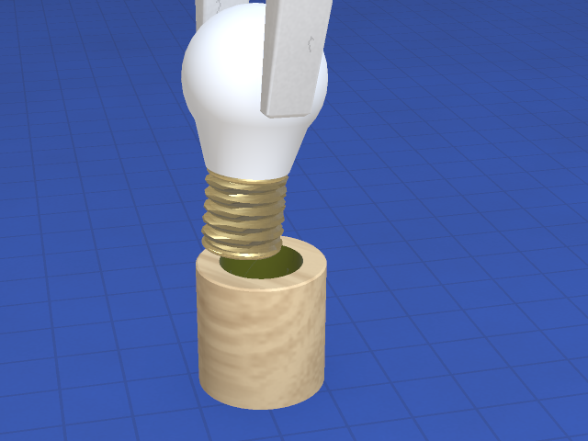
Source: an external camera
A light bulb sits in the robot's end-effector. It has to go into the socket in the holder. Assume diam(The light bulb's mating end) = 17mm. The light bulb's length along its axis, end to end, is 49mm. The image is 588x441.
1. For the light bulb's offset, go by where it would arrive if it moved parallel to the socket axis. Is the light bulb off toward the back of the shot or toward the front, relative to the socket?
Toward the front

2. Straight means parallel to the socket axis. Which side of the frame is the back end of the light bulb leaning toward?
Right

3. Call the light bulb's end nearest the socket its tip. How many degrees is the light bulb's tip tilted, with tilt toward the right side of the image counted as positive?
-4.9°

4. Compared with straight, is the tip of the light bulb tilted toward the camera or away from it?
The tip is tilted 4.2° toward the camera.

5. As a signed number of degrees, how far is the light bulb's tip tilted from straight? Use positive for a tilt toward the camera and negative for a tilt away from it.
+4.2°

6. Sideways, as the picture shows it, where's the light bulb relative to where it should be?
Too far left

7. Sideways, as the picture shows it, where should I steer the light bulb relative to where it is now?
Further right
